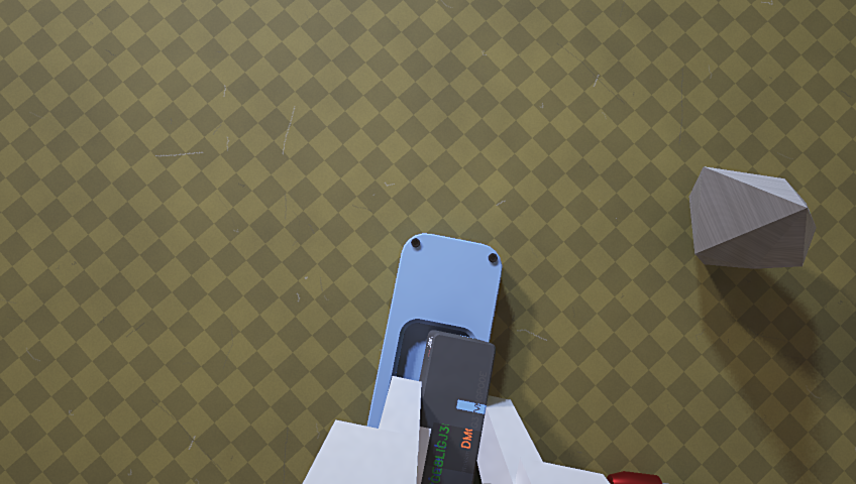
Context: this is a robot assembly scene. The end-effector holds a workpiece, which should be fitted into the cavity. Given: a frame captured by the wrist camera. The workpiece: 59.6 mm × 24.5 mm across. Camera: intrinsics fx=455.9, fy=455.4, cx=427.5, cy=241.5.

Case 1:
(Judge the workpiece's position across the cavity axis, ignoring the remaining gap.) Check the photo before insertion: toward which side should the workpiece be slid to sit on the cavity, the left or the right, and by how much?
The left, 7.0 mm

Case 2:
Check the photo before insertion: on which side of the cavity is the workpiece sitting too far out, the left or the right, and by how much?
The right, 7.0 mm

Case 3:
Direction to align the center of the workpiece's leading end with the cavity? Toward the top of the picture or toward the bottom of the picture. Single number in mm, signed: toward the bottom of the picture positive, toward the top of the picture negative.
1.0

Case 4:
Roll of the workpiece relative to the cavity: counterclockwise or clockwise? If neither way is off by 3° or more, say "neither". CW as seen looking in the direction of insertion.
neither

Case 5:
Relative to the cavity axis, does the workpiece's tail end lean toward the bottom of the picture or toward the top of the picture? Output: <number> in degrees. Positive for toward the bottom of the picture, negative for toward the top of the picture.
-4.2

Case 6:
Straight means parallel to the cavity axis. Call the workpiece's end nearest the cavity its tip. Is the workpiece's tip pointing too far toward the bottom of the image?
Yes

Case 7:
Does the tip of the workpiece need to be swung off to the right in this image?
Yes.

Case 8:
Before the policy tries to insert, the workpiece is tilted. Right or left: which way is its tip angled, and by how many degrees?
Left, 2.4 degrees

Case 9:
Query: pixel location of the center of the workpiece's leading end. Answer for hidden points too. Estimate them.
(443, 402)

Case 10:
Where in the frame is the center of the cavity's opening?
(426, 401)

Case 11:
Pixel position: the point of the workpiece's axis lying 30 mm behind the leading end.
(450, 417)

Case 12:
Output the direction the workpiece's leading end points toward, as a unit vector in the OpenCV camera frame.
[-0.06, 0.16, 0.99]

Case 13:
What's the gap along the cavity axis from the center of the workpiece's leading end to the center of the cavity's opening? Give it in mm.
Hard to tell from nearly end-on: probably 0 to 21 mm. A look from the side would help.

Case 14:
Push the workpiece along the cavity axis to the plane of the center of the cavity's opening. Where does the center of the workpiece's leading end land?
(442, 399)
